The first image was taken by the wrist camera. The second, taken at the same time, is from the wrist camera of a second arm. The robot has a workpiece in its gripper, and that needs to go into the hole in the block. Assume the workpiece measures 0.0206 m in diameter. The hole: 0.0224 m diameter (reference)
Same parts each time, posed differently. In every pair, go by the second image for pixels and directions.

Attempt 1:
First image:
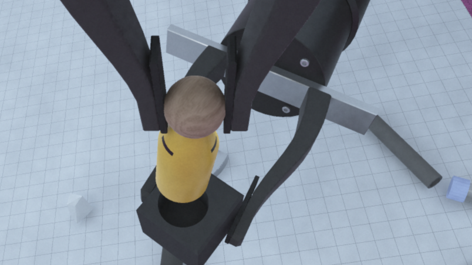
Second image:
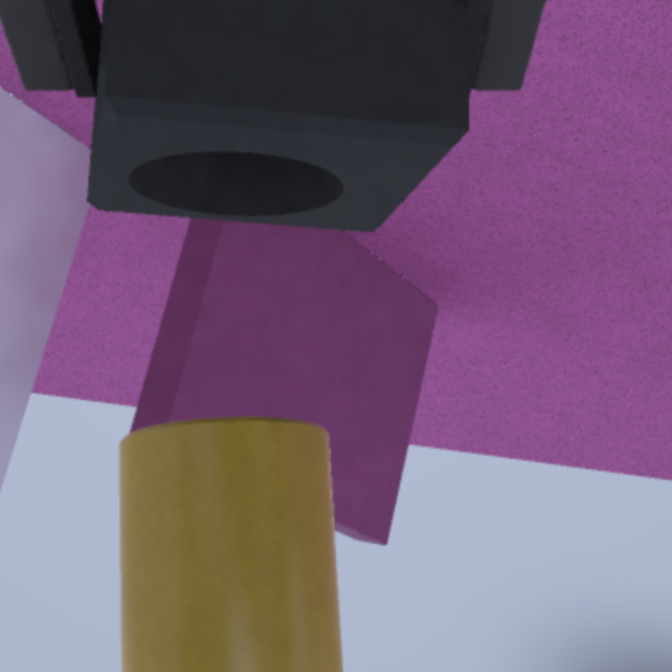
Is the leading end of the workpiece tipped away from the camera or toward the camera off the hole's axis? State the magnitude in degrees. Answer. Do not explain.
3° away

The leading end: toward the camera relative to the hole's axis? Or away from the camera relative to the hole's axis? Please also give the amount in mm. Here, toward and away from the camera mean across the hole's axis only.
0 mm

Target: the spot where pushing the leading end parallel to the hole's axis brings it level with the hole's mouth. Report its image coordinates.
x=235, y=185

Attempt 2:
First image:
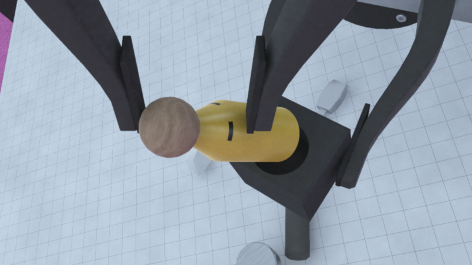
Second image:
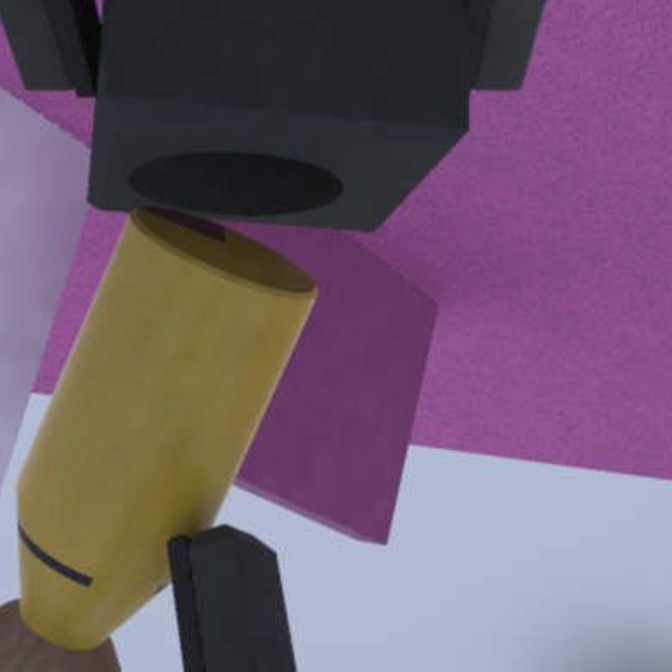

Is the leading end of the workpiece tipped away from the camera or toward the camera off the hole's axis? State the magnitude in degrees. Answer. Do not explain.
28° toward

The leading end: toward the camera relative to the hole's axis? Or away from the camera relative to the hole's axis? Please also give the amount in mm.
2 mm toward

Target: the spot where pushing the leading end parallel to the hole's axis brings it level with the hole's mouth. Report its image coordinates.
x=229, y=179

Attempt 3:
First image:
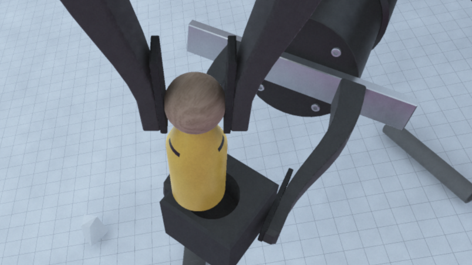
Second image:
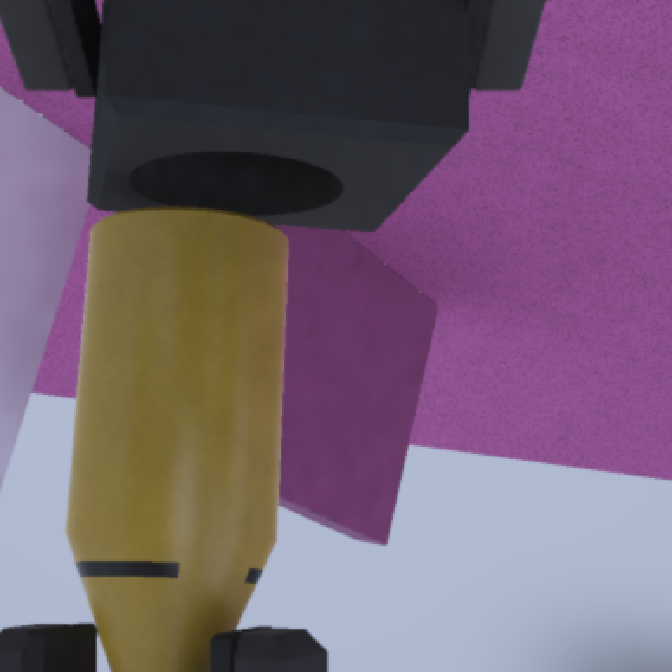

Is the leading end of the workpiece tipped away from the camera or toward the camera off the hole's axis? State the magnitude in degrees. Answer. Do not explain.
0°

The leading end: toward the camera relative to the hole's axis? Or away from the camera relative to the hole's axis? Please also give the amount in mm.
3 mm away

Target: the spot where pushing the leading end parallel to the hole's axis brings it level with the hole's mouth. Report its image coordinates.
x=192, y=191

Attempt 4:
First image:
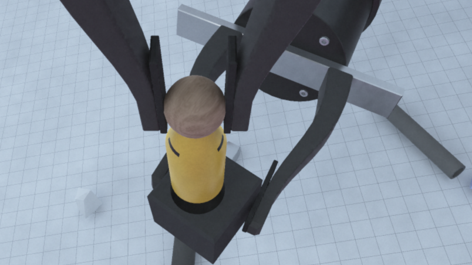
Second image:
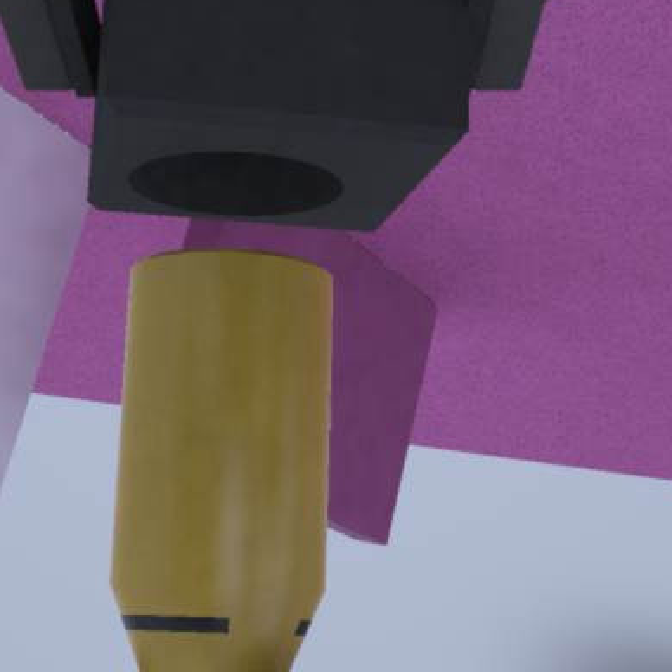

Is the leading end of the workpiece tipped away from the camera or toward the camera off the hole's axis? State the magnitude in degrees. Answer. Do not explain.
0°

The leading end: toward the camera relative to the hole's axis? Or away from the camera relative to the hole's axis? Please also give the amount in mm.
0 mm

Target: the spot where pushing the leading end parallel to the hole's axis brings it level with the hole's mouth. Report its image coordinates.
x=236, y=186

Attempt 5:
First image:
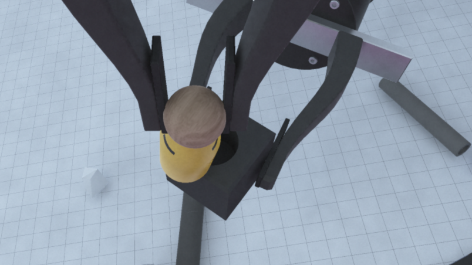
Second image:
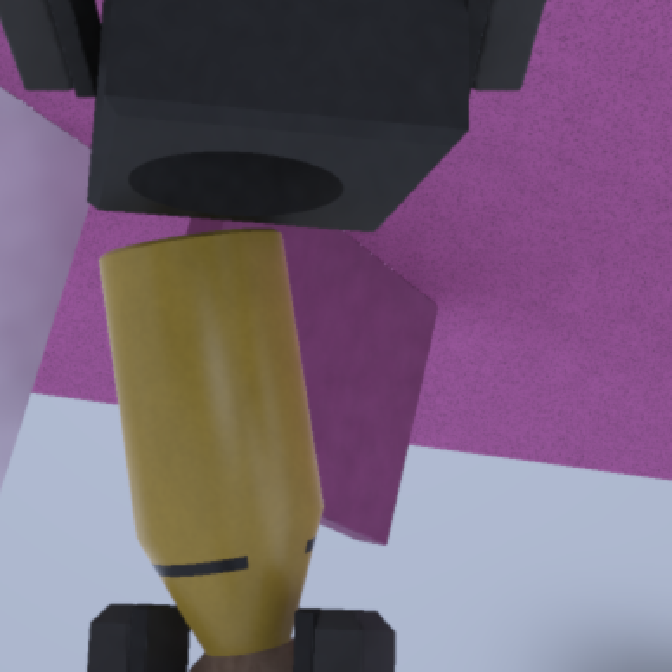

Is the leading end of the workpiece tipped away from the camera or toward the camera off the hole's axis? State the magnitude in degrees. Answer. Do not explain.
9° toward

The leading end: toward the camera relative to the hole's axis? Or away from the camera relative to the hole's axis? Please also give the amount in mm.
13 mm away

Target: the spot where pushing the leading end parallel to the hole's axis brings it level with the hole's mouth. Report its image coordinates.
x=191, y=218
